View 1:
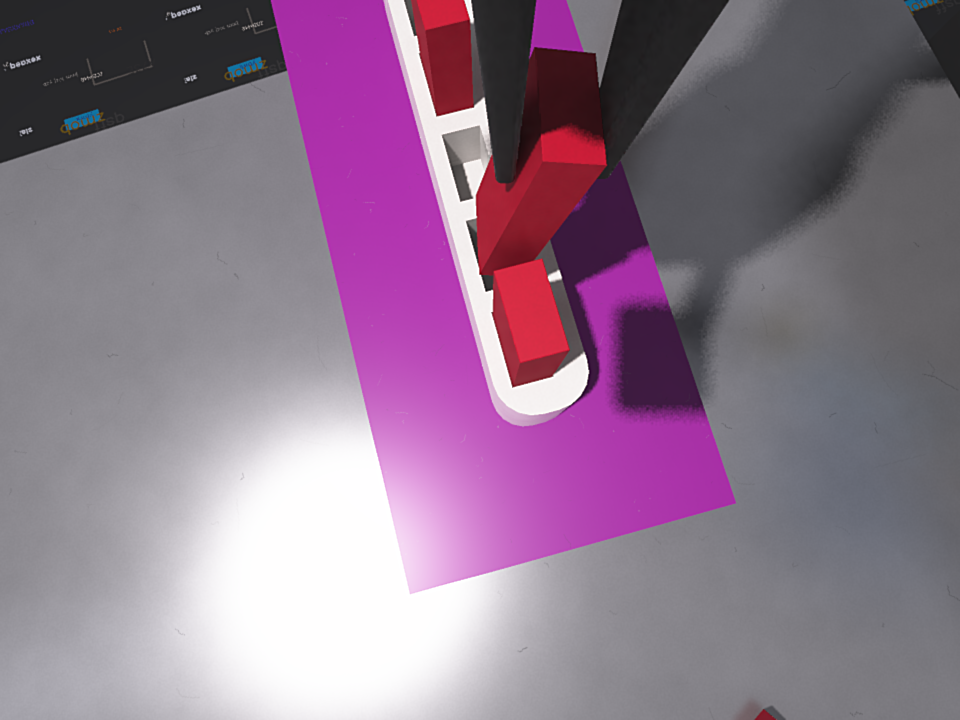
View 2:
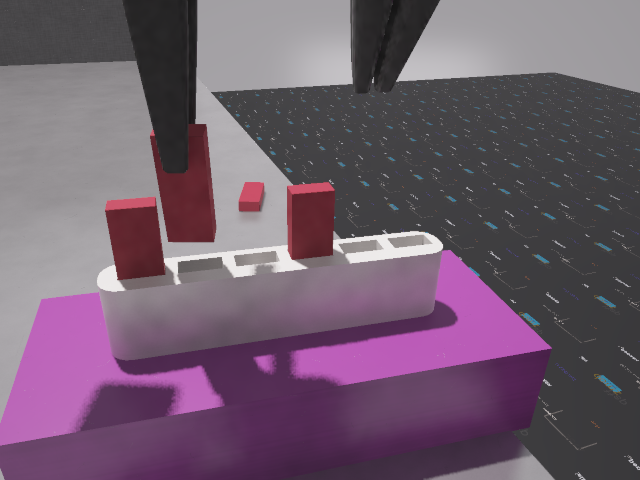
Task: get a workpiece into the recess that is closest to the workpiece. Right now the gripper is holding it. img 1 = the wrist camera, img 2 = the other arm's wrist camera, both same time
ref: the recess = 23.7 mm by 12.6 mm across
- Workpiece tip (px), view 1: [498, 235]
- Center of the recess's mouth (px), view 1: [495, 250]
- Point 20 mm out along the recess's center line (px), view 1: [496, 224]
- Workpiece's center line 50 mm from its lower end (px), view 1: [554, 134]
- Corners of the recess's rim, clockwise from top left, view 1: [465, 220], [505, 210], [525, 281], [485, 292]
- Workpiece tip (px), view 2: [192, 235]
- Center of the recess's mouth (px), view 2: [200, 264]
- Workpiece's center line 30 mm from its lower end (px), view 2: [186, 186]
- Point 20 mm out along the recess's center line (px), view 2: [197, 231]
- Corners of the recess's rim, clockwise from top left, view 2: [177, 261], [221, 256], [224, 268], [178, 273]
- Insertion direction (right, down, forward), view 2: [-0.01, 0.88, 0.47]
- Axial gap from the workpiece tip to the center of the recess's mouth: 17.8 mm
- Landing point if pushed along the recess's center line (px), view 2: [195, 265]
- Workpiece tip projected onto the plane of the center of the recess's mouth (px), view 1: [497, 258]
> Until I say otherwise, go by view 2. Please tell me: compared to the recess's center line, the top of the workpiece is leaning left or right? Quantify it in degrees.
Left, 1°
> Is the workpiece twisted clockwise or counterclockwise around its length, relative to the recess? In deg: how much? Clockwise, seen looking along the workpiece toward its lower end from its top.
Clockwise, 12°
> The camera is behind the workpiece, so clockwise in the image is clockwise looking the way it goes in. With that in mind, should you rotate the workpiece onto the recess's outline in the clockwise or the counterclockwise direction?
Rotate it in the counterclockwise direction.
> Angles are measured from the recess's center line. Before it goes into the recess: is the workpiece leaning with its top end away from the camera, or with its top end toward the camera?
toward
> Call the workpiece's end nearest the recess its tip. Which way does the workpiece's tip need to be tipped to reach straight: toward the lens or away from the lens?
Toward the lens, by 12°.
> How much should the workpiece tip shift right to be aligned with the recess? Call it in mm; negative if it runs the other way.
2.5
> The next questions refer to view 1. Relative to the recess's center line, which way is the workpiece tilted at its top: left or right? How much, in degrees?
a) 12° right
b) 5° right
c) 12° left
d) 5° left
a
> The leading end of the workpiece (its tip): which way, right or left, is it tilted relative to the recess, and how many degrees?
Left, 12°
